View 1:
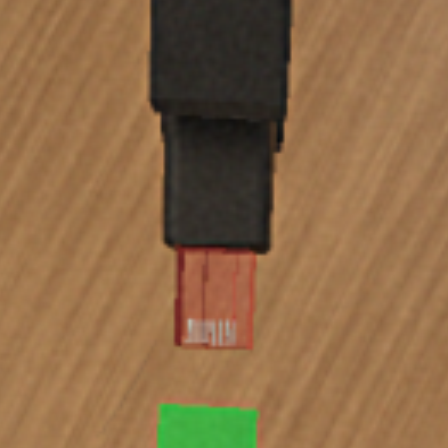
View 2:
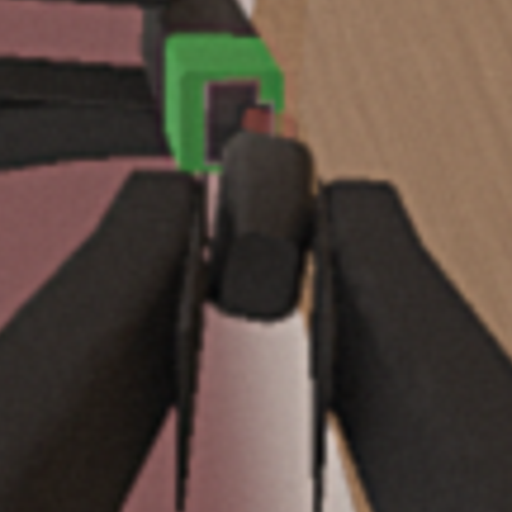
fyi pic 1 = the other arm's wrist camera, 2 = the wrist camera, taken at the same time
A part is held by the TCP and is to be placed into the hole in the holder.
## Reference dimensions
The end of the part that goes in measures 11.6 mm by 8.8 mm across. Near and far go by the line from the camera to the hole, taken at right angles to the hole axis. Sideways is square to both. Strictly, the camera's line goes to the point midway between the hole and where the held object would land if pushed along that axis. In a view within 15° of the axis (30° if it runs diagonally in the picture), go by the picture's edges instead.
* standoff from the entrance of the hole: 11.1 mm
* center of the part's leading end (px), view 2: (264, 152)
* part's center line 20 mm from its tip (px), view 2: (262, 210)

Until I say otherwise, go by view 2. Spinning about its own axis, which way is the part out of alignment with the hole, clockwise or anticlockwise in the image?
It's out clockwise.
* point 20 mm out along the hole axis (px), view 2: (256, 177)
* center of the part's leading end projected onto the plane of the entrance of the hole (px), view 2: (250, 123)
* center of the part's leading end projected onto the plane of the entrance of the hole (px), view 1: (210, 417)
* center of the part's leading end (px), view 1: (213, 348)
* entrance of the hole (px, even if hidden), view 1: (209, 414)
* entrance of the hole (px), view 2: (231, 122)

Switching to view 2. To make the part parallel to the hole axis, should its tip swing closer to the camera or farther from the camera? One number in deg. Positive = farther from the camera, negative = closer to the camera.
-5.4

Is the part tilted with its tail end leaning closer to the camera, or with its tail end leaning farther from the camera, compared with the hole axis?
closer

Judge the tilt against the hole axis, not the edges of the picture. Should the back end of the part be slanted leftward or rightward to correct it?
It should be slanted rightward.

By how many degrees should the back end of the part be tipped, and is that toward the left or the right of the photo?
9.8°, toward the right.
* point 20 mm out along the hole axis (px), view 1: (215, 287)
